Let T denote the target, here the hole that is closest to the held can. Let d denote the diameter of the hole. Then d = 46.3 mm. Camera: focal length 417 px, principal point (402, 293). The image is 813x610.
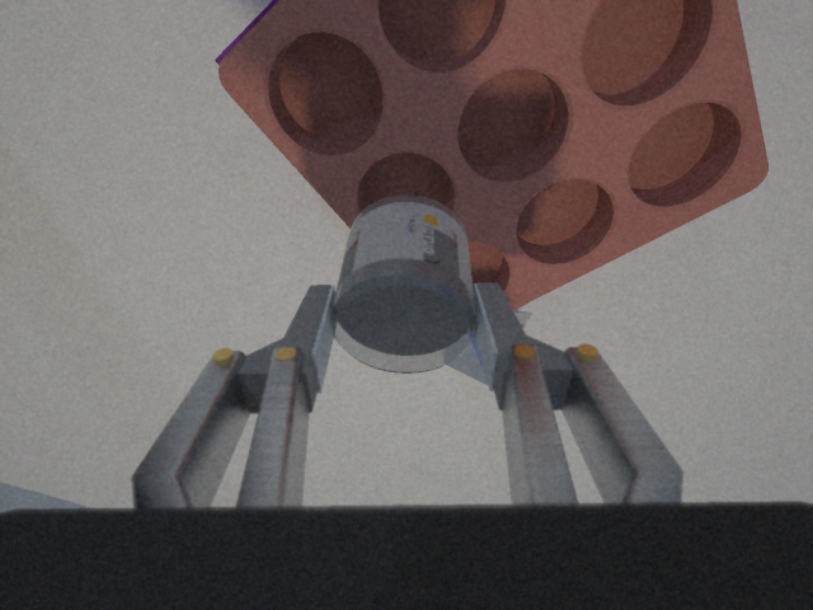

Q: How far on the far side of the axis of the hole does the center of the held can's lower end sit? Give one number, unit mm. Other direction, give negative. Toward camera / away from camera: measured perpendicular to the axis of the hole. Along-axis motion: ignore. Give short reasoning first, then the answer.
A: Leading end at (408, 243), hole at (406, 203)
Gap along the axis ≈ 44.8 mm
Pushed straight in, it lands at (406, 193)
Its miss has a component of 9.2 px to the near side
Scale that way ≈ 2.01 px/mm
Offset = 9.2 / 2.01 = 4.6 mm
So: -4.6
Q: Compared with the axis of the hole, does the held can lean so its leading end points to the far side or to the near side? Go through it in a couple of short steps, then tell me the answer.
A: If it were straight, the held can would be seen about 31° from end-on
It's seen about 38° from end-on
Its rear end leans 38 - 31 = 7° to the far side, so its leading end points to the near side
So: near side
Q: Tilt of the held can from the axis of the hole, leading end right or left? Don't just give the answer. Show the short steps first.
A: Leading end at (408, 243)
30 mm back along its center line: (404, 300)
If it were straight, that would be at (409, 291)
The difference has a component of 4.9 px left
At about 3.1 px/mm, that's 4.9 / 3.1 = 1.6 mm
Its rear end leans asin(1.6 / 30) = 3° that way, so its leading end points right
So: right
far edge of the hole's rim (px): (407, 245)
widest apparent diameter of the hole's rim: 99 px
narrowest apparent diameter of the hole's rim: 91 px
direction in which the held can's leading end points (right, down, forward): [0.05, -0.70, 0.71]
